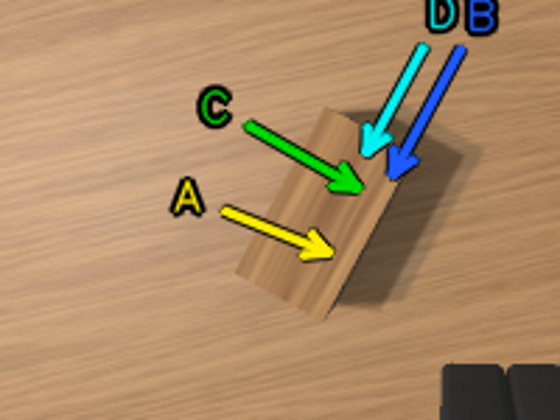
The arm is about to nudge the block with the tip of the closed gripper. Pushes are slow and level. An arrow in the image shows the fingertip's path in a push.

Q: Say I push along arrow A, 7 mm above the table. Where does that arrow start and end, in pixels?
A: From [225, 211] to [328, 252]

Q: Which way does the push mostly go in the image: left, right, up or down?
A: right

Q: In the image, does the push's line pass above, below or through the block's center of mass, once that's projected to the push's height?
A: Below it

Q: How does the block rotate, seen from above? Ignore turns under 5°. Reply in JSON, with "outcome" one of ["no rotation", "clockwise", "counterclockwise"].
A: {"outcome": "counterclockwise"}
